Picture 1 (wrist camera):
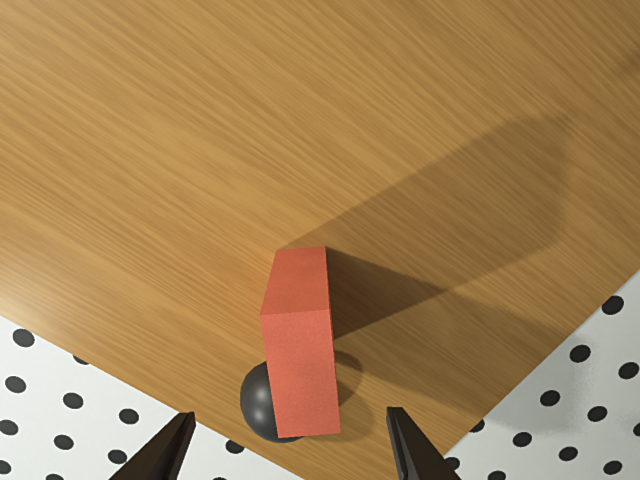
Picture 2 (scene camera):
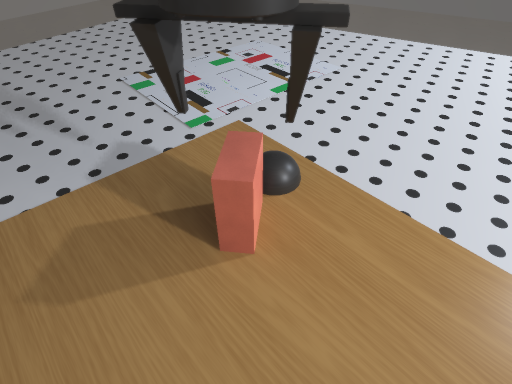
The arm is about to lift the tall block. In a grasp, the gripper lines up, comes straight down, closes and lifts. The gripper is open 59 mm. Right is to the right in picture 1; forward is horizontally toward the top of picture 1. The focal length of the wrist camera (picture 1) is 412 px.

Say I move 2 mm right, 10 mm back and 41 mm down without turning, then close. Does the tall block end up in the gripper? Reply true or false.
true

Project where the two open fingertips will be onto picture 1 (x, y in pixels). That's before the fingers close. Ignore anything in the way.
(229, 365) and (372, 361)
